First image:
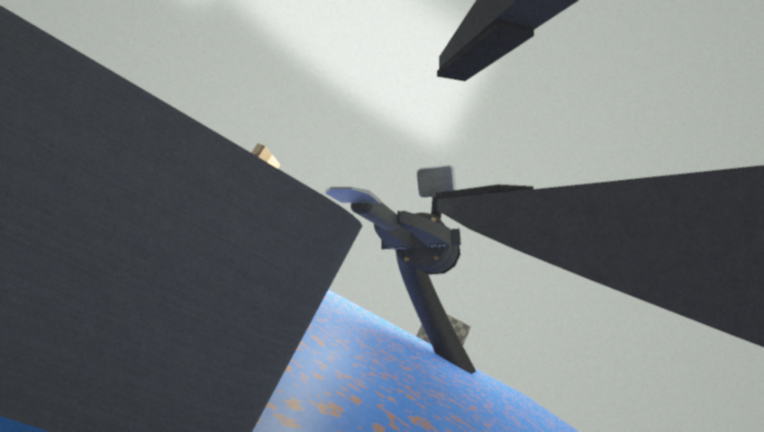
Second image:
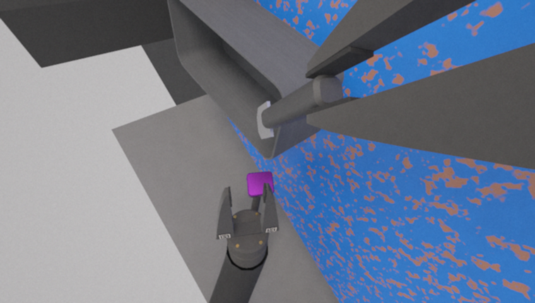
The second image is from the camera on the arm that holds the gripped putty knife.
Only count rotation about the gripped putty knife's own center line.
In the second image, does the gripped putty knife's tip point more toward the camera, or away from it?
away

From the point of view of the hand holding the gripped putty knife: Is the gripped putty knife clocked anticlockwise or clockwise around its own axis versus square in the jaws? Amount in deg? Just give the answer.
anticlockwise, 7 deg

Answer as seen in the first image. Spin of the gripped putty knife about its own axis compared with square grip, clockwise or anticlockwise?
clockwise
